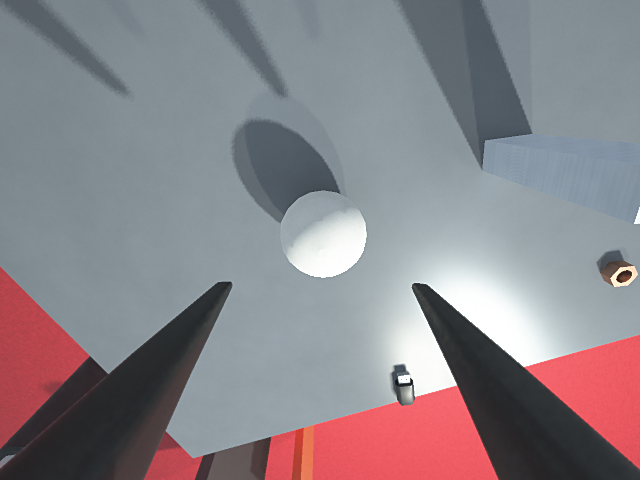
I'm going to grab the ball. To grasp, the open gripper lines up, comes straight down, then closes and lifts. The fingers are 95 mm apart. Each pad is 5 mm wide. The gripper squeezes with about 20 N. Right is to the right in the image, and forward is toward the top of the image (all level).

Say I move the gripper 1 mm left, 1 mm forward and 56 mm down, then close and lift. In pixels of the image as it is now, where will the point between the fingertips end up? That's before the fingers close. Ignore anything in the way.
(321, 240)

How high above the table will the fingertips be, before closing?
36 mm

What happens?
It's held firmly, and lifts cleanly.
